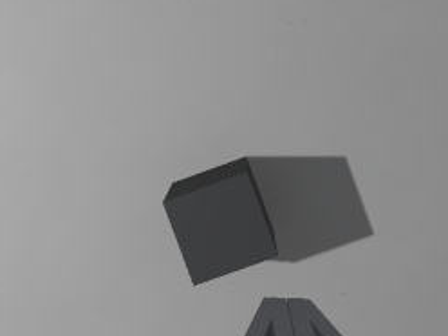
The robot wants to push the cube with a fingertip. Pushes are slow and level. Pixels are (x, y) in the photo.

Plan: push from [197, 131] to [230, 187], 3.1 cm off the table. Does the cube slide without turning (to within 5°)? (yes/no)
no
